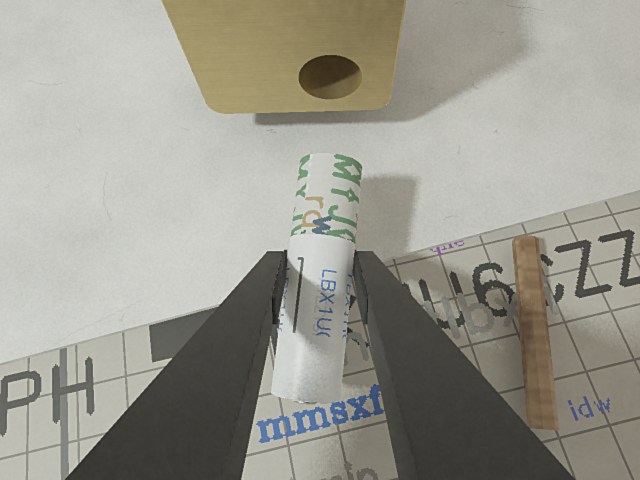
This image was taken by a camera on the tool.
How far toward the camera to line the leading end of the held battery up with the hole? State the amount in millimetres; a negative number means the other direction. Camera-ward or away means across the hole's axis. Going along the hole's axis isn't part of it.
3

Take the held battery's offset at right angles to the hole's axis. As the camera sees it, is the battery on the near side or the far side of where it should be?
the far side

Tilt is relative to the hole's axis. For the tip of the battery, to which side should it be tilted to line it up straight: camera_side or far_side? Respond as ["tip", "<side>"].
["tip", "far_side"]

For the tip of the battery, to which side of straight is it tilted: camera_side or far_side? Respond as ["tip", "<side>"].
["tip", "camera_side"]

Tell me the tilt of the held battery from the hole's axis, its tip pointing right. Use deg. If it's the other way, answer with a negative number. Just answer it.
6.5

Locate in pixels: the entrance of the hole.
(330,78)

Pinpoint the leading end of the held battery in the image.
(331,164)

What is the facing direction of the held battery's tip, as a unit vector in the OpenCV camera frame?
[0.11, -0.97, 0.20]

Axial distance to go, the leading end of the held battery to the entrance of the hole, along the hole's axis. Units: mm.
29 mm

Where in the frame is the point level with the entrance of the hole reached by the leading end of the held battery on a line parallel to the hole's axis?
(330,84)

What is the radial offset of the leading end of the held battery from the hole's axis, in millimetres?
3 mm

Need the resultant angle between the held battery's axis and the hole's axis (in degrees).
11.7 deg
